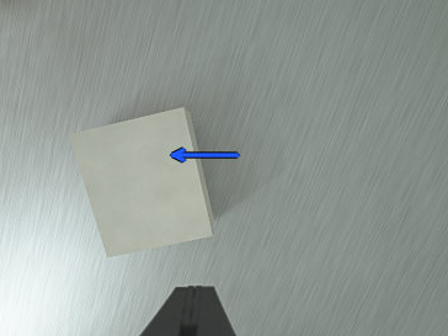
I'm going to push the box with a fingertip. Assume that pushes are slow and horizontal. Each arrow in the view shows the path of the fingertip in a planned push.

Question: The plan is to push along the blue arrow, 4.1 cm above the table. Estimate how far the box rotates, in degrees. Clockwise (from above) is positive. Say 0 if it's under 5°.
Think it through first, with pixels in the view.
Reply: The push goes from (236, 155) to (173, 154).
In the view, it goes mostly left.
The center of mass is at (150, 182).
The push's line passes above the center of mass.
Pushing left, above the center of mass, turns it counterclockwise.
Answer: -12
